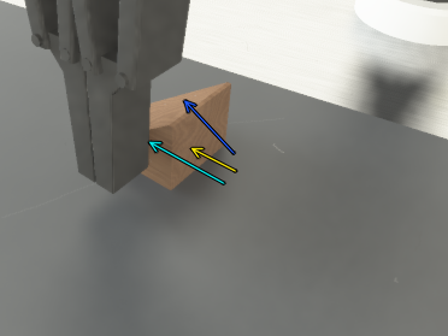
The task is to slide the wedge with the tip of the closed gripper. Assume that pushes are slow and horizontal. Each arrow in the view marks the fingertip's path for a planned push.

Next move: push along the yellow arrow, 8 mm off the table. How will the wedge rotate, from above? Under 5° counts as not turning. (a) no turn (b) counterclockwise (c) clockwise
a
